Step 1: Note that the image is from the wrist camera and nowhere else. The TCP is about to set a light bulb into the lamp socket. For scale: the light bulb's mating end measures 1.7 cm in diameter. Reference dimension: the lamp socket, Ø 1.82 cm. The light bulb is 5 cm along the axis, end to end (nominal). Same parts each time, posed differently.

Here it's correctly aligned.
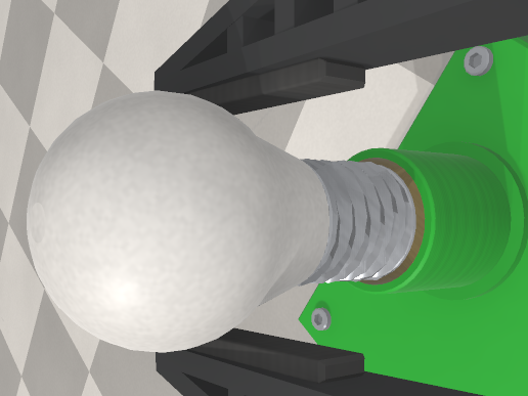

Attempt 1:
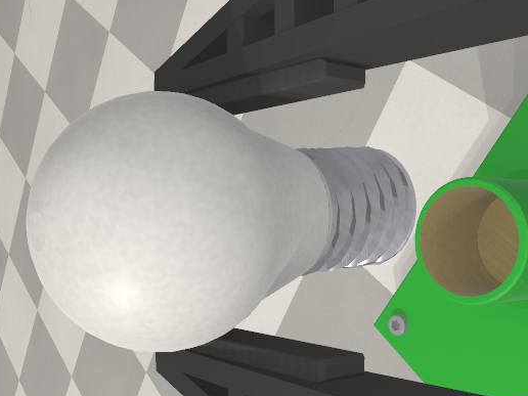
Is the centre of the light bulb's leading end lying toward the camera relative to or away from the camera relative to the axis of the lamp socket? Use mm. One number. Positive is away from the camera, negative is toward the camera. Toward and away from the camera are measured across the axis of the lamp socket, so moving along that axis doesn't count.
-1
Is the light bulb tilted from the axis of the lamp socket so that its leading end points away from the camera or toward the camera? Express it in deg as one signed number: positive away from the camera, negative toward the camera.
0
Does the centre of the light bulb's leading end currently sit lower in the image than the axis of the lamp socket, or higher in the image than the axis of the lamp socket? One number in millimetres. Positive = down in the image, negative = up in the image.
-5
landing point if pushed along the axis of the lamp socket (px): (469, 207)

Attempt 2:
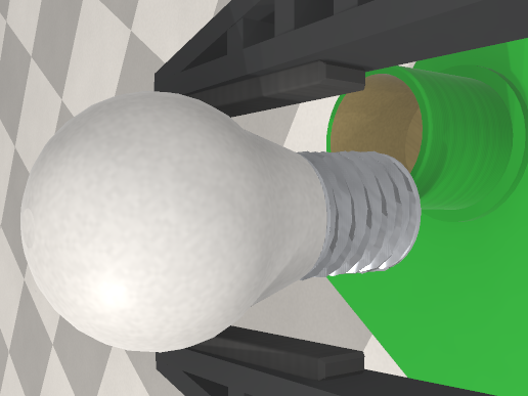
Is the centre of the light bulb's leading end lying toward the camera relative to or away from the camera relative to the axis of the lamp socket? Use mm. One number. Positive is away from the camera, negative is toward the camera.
-5
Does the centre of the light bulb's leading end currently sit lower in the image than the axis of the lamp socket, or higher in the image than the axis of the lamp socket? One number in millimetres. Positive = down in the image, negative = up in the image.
11
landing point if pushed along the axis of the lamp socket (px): (391, 211)

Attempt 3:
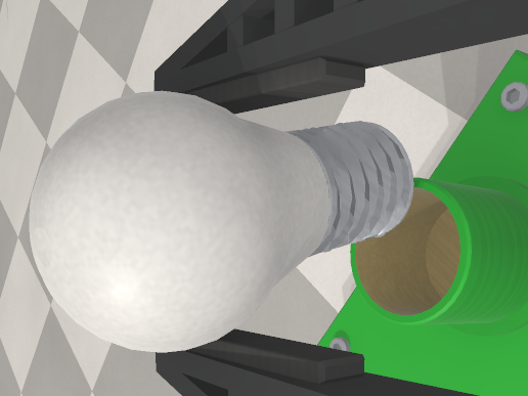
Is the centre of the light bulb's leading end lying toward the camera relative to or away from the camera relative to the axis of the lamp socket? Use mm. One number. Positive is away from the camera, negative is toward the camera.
5
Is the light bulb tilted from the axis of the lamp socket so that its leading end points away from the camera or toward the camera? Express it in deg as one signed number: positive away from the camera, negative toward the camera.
2
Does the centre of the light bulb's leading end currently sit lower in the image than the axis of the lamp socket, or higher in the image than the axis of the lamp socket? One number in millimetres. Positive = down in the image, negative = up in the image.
-10
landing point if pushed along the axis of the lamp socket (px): (385, 181)

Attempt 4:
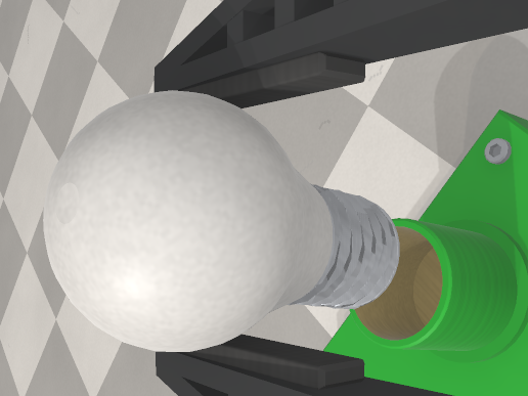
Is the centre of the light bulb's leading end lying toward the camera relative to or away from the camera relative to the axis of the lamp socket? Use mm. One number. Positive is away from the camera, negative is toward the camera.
-1
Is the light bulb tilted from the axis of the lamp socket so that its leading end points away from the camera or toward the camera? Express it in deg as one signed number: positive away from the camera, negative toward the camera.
8
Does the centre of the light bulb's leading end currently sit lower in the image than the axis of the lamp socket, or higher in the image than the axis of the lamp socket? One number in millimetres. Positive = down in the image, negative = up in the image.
-4
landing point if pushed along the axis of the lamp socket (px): (401, 260)

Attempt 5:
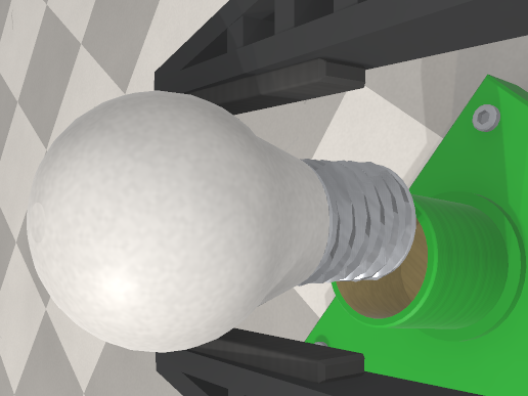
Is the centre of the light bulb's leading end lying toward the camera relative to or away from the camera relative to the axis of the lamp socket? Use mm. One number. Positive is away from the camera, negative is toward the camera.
-3
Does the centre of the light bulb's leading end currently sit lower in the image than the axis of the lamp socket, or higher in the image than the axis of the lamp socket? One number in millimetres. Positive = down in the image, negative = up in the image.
-5
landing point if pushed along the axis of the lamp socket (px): (397, 225)

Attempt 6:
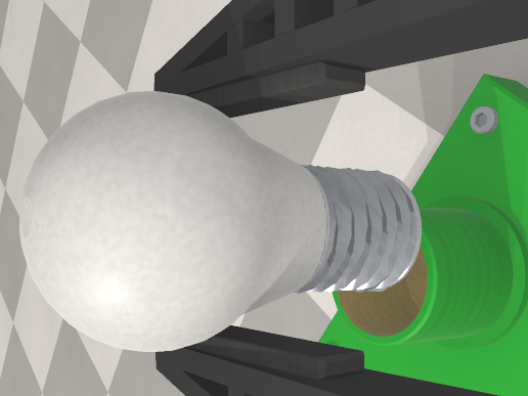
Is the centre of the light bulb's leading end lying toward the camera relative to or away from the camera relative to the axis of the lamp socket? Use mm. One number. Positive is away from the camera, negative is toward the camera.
-5
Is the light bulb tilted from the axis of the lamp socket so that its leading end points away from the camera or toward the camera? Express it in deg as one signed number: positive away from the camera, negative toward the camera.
-2
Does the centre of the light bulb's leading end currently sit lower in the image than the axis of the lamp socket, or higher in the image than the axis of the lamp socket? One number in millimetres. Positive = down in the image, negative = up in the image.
-6
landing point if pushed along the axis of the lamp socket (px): (401, 231)

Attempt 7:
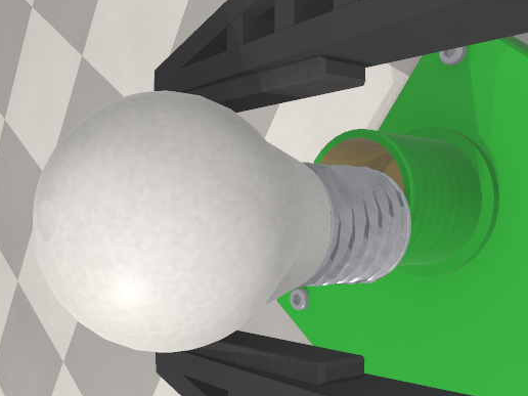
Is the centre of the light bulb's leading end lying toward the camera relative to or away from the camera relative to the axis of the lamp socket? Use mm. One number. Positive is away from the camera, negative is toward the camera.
-4
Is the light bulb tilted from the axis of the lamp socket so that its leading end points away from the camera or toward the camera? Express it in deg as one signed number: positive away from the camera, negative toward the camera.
0
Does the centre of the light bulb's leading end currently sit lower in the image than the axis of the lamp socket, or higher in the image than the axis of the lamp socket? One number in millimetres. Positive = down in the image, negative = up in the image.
4
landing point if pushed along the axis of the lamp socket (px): (374, 225)
